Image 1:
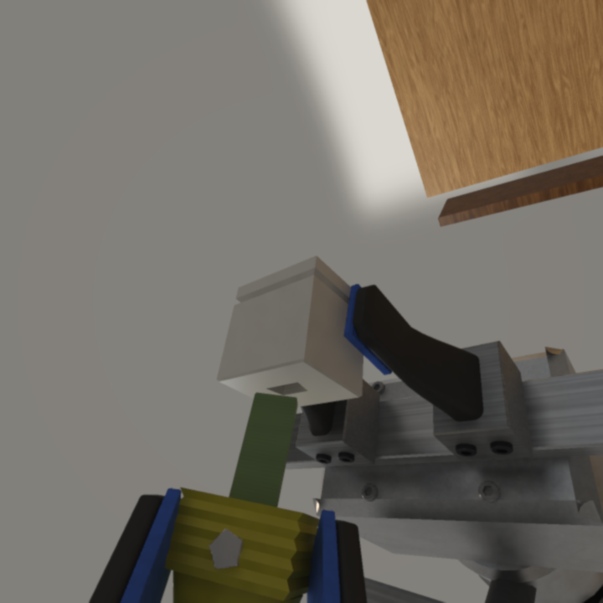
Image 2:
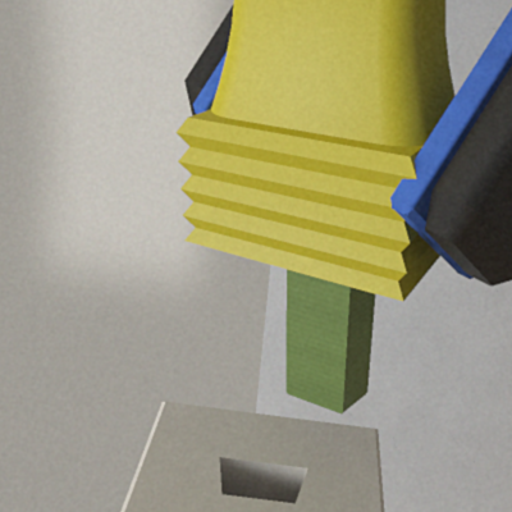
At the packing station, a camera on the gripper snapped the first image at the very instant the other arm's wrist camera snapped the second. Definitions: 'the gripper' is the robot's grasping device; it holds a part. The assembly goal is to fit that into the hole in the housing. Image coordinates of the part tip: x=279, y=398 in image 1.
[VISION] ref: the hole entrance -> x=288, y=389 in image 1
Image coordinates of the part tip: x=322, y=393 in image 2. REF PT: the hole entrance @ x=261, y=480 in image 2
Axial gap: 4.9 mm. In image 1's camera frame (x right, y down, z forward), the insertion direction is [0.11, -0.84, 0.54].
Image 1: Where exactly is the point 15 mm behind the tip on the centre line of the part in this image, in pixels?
x=258, y=493
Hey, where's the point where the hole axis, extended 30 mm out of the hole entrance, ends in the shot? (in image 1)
x=263, y=573
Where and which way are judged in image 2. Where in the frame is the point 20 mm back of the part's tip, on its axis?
x=330, y=194
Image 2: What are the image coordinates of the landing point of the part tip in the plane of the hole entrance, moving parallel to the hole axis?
x=316, y=432
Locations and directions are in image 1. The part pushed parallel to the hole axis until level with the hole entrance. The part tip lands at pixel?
x=283, y=371
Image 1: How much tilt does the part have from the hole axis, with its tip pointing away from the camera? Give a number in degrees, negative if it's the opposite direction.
-4
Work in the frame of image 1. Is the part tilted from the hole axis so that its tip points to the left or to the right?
Right
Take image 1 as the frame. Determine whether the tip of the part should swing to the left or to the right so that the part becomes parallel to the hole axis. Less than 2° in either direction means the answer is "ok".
Left
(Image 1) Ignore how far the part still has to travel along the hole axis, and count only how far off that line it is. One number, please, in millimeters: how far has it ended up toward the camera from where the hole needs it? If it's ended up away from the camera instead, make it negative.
+8 mm
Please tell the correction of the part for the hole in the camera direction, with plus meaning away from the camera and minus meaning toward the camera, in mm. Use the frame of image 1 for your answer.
+8 mm
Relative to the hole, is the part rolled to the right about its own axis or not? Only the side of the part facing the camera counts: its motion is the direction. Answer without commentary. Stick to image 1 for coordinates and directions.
Yes
